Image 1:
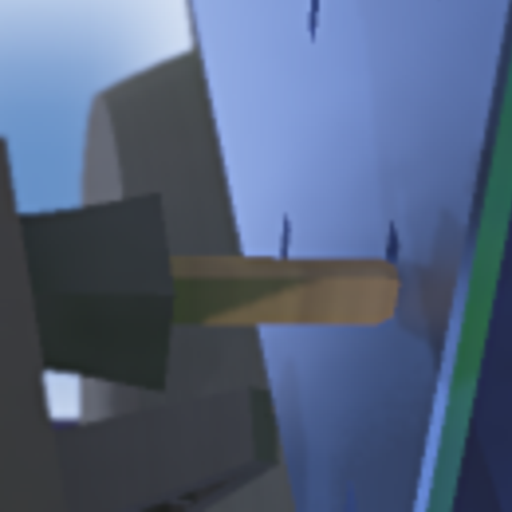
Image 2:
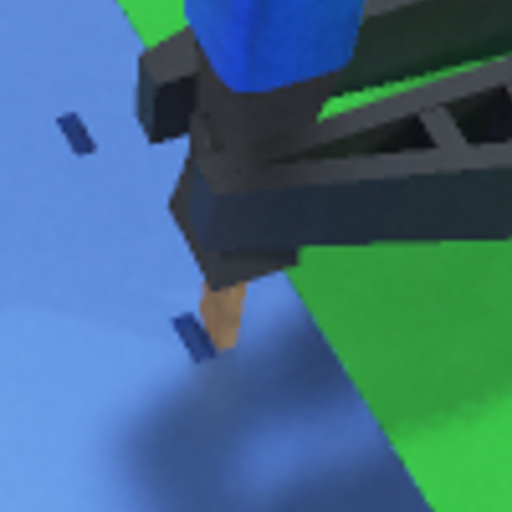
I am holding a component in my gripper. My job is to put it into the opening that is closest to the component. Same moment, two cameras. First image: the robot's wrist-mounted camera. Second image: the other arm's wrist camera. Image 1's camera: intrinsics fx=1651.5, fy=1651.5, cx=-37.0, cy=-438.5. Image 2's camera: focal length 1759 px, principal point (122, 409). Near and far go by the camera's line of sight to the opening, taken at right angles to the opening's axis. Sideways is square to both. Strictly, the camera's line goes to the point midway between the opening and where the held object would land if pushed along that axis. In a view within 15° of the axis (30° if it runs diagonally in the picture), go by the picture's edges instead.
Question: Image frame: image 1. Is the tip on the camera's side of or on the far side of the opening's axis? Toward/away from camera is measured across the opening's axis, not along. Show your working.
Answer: Image 1: tip at (394, 291), opening at (390, 259)
Image 2: tip at (216, 334), opening at (193, 337)
Let g be the gap along the axis, d the offset away from image 1's camera, and s the offset downward in image 1
s ≈ 1.5 mm
In image 1 it looks 0.0 mm out along the axis: 0.97 g + 0.25 d = 0.0
In image 2 it looks 0.4 mm out along the axis: 0.54 g - 0.83 d - 0.12 s = 0.4
Solving: g = 0.2 mm, d = -0.6 mm
So: camera's side

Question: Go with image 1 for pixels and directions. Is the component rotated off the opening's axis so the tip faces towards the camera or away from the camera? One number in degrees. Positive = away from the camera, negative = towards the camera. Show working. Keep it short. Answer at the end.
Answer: Tip at (394, 291)
10 mm back along its center line: (202, 291)
If it were straight, that would be at (202, 291)
The difference has a component of 0.0 px away from the camera
At about 2.83 px/mm, that's 0.0 / 2.83 = 0.0 mm
Its back end leans asin(0.0 / 10) = 0° that way
So: 0

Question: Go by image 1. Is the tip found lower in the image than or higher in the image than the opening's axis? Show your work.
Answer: Tip at (394, 291), opening at (390, 259)
Gap along the axis ≈ 0.1 mm
Pushed straight in, it lands at (397, 291)
Its miss has a component of 31.4 px down in the image
Scale that way ≈ 20.84 px/mm
Offset = 31.4 / 20.84 = 1.5 mm
So: lower
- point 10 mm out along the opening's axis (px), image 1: (202, 259)
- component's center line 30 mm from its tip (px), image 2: (264, 49)
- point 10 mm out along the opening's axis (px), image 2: (205, 256)
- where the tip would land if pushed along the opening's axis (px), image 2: (216, 335)
